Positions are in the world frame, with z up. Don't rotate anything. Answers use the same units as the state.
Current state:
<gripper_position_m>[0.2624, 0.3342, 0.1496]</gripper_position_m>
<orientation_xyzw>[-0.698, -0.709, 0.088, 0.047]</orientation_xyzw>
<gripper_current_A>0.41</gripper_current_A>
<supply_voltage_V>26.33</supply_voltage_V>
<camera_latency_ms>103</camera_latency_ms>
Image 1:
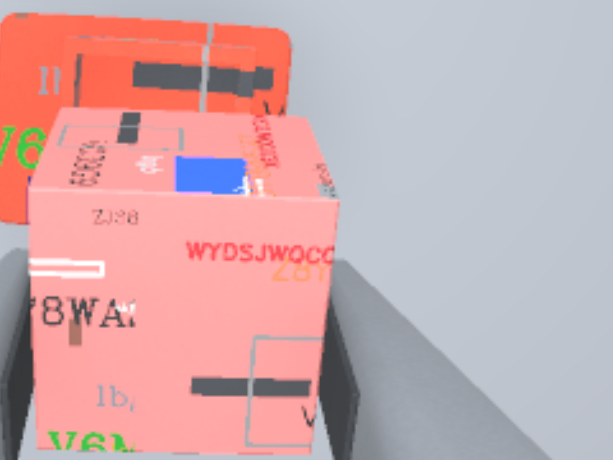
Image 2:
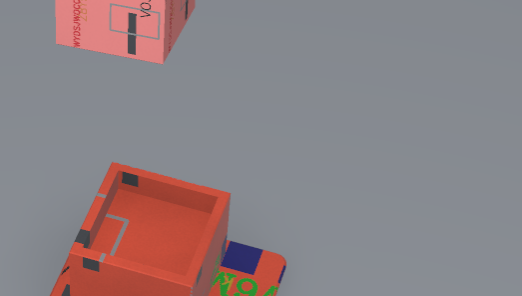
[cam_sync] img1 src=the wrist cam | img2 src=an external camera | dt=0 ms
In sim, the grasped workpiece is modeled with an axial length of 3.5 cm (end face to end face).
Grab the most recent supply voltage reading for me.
26.33 V
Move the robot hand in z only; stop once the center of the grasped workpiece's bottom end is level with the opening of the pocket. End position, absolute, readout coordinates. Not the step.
[0.2624, 0.3342, 0.0562]
